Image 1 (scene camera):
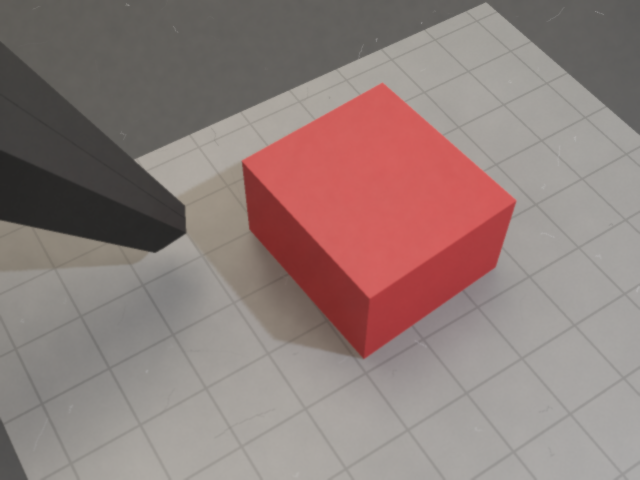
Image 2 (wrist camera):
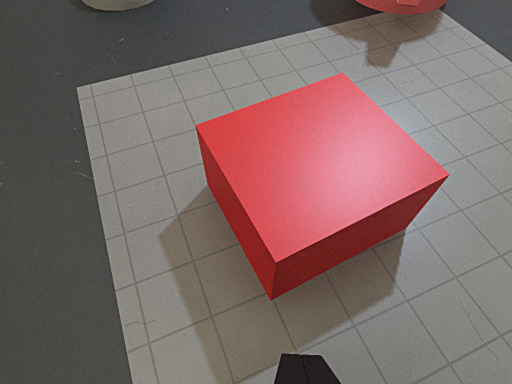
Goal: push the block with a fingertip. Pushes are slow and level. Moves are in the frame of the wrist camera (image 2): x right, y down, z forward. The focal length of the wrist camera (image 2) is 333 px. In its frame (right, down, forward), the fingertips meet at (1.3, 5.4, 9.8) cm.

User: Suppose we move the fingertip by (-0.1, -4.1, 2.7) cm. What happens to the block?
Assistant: It slides, and turns clockwise by about 20° (seen from above).
